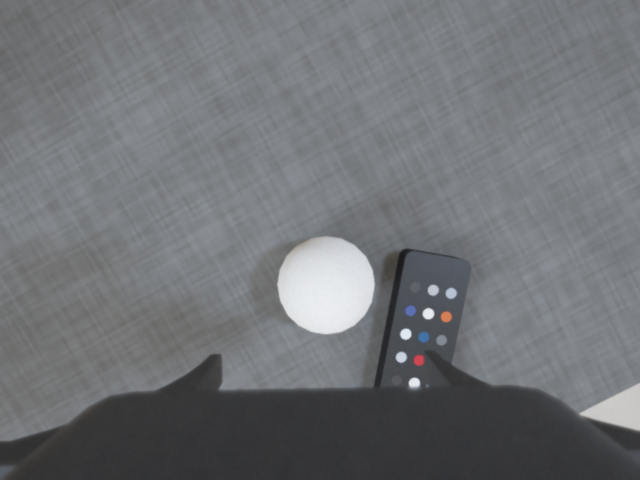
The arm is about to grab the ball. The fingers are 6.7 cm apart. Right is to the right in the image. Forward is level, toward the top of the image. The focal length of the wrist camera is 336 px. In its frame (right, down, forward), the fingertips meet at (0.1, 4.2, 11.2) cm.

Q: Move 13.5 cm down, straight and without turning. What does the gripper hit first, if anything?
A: The ball
